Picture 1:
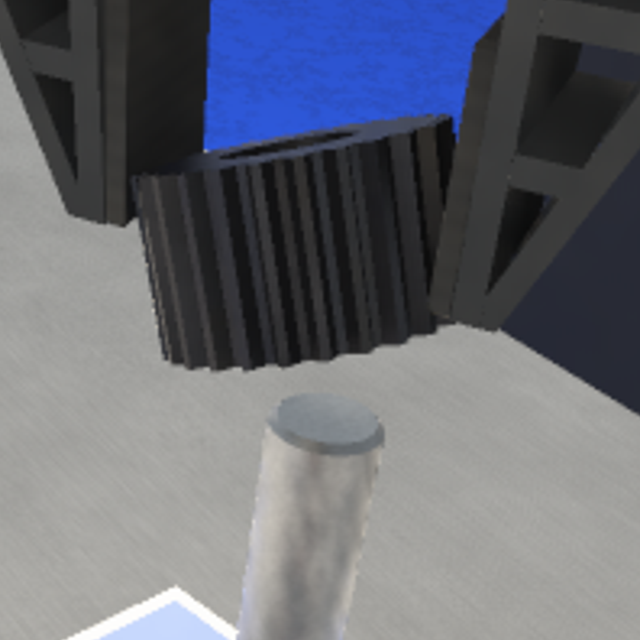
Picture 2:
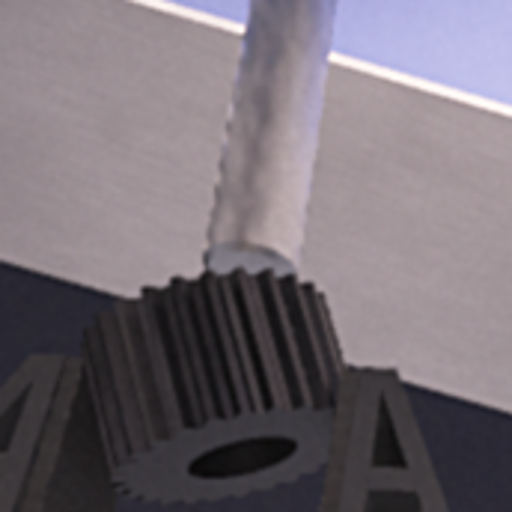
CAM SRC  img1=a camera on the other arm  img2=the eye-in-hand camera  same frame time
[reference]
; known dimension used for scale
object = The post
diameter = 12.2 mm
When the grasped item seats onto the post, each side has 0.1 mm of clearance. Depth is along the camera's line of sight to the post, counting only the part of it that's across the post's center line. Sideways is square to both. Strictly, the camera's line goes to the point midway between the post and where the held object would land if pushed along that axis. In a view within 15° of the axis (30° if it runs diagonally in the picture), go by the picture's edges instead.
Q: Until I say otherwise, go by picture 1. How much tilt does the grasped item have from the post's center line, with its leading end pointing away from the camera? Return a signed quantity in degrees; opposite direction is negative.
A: -13
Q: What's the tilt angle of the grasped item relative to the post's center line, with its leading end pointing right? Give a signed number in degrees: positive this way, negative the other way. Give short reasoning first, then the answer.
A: Leading end at [314, 329]
10 mm back along its center line: [298, 217]
If it were straight, that would be at [331, 223]
The difference has a component of 33.8 px left
At about 11.43 px/mm, that's 33.8 / 11.43 = 3.0 mm
Its back end leans asin(3.0 / 10) = 17° that way, so its leading end points right
Answer: 17
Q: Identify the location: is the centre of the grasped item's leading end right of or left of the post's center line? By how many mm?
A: 2.6 mm left
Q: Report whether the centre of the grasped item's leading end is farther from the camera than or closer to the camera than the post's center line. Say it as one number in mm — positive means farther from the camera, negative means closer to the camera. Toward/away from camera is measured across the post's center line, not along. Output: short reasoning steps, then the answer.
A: Picture 1: leading end at [314, 329], post at [327, 417]
Picture 2: leading end at [209, 330], post at [249, 273]
Let g be the gap along the axis, d the offset away from picture 1's camera, and s the offset to the right in picture 1
s ≈ -2.6 mm
In picture 1 it looks 7.6 mm out along the axis: 0.88 g + 0.48 d + 0.01 s = 7.6
In picture 2 it looks -3.4 mm across the axis (right is positive): 0.59 d - 0.81 s = -3.4
Solving: g = 13.8 mm, d = -9.3 mm
Answer: -9.3
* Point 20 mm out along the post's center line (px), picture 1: [359, 230]
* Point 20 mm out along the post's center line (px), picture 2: [226, 413]
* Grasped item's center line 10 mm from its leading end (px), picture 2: [230, 408]
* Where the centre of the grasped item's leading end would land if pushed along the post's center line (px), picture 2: [226, 229]
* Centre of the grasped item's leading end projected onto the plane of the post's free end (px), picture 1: [293, 459]
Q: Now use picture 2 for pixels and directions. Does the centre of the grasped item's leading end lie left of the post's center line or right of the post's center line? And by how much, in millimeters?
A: 3.6 mm left
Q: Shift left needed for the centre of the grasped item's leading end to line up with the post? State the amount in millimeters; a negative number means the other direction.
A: -3.6
